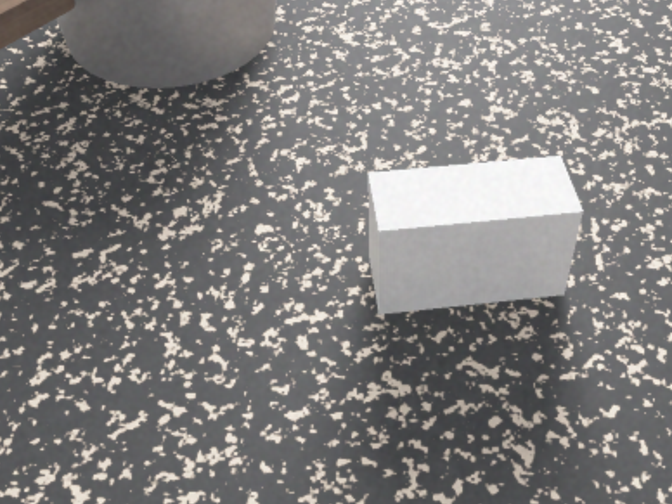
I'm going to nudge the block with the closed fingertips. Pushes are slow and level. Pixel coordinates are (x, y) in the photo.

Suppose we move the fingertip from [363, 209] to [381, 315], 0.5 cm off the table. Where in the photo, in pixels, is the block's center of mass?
[469, 235]

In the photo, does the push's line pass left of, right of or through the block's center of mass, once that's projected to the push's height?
Left of it

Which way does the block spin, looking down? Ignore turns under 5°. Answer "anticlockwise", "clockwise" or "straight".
anticlockwise
